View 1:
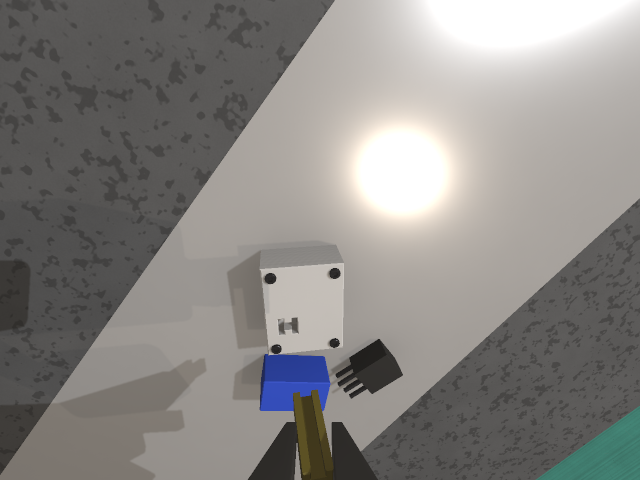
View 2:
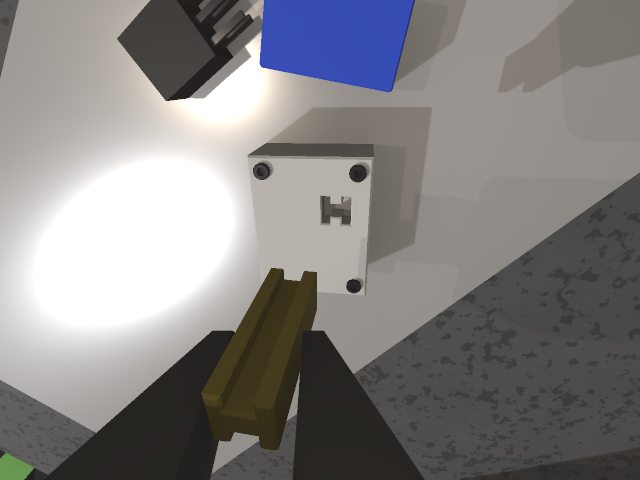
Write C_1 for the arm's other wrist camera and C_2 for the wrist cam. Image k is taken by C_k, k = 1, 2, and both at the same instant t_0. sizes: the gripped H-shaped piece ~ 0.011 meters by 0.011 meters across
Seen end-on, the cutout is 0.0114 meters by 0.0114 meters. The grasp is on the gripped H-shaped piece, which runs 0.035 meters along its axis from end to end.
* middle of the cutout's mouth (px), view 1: [287, 326]
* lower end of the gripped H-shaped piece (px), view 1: [305, 399]
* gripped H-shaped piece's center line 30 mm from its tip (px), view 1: [316, 467]
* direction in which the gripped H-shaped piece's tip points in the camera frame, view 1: [-0.17, -0.37, 0.91]
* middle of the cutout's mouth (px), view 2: [336, 211]
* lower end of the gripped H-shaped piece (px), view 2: [295, 287]
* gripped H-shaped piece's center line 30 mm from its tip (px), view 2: [252, 395]
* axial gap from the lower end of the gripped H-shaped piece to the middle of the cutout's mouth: 52.0 mm
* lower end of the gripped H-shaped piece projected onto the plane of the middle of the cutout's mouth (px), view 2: [322, 209]
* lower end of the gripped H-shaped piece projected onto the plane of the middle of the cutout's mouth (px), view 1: [297, 326]

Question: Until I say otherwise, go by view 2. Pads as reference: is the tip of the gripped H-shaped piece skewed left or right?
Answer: right

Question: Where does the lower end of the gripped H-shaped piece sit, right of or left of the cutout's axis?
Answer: left

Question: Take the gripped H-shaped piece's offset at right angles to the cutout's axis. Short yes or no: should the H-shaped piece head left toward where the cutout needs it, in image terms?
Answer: No

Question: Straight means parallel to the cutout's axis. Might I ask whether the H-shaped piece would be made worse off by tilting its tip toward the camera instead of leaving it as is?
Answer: Yes
